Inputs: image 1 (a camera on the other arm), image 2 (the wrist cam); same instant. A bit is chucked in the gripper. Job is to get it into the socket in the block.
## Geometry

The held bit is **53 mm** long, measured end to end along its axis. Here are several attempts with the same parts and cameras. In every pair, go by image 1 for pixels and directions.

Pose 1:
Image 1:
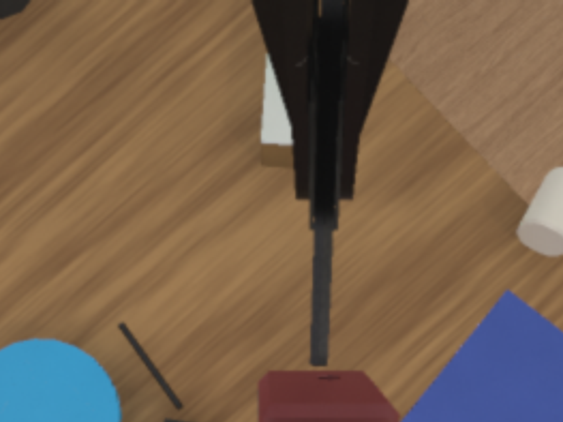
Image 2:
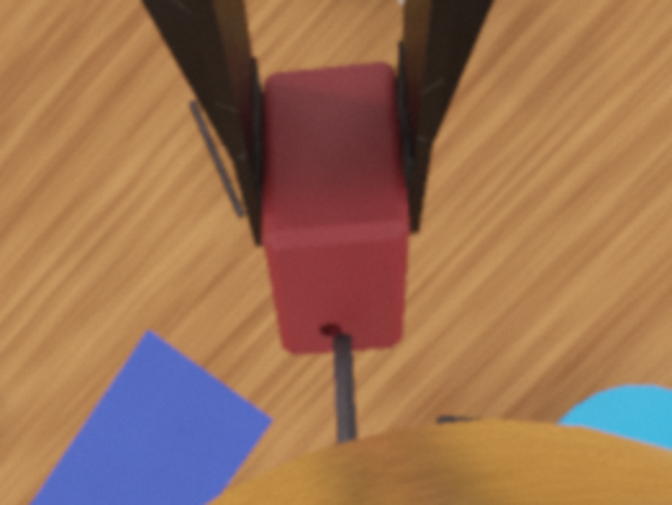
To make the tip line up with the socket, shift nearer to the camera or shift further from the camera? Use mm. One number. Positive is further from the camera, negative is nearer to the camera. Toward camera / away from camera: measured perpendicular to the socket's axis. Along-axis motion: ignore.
1.4

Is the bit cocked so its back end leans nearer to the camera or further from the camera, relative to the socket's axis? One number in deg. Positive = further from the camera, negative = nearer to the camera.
0.0

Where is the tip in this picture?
(318, 364)

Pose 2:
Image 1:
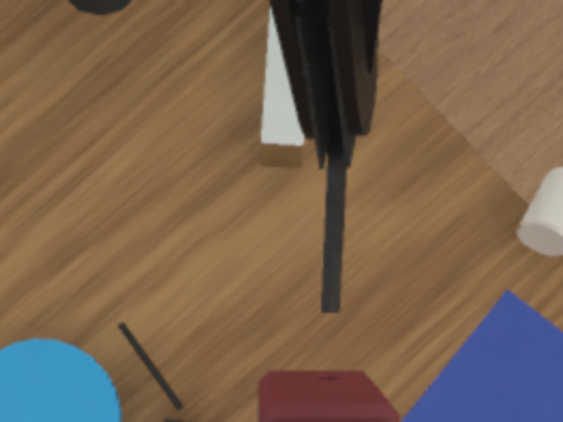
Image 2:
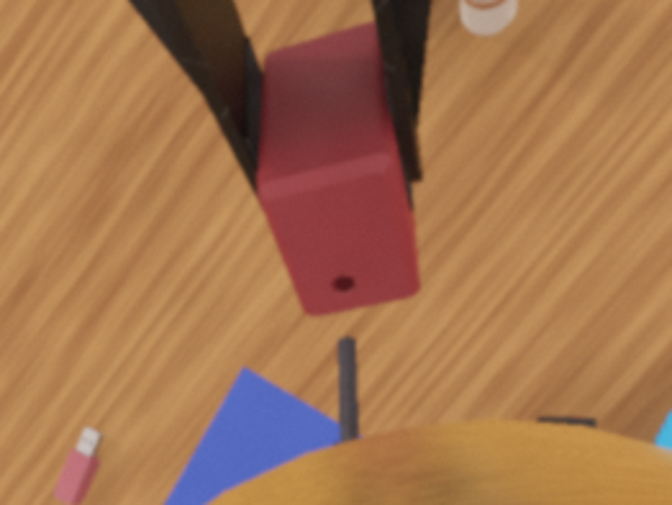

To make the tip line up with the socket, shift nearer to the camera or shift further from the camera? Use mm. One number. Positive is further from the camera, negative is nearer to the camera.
-1.8

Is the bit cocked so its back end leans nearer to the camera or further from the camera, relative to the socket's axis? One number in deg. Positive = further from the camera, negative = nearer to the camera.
2.6

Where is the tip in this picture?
(330, 312)

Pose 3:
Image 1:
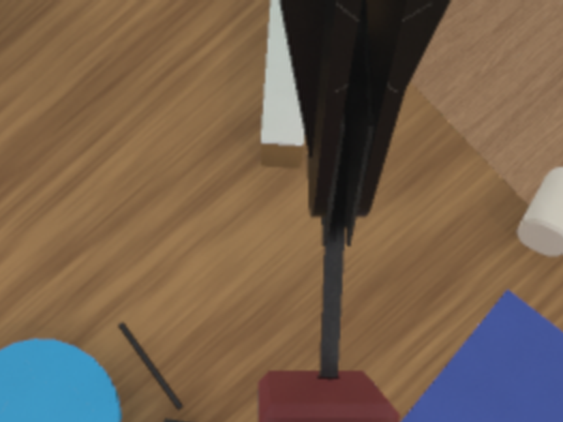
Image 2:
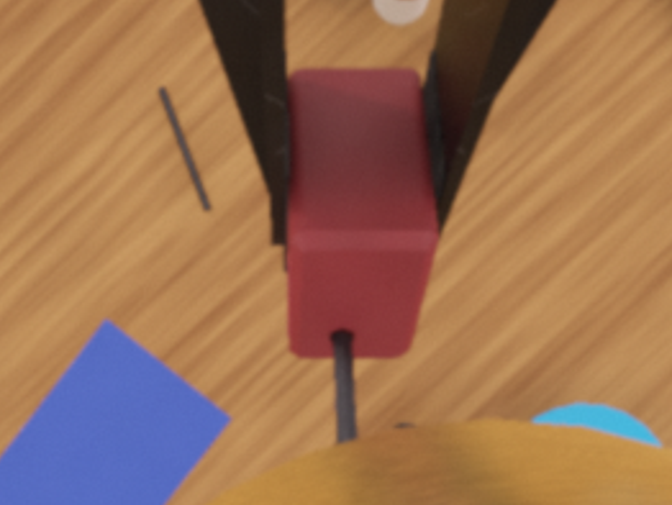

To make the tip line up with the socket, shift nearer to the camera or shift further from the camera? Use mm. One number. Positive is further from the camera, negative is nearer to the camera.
0.0

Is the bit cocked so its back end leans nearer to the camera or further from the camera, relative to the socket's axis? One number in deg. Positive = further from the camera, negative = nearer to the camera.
0.0

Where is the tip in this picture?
(328, 376)
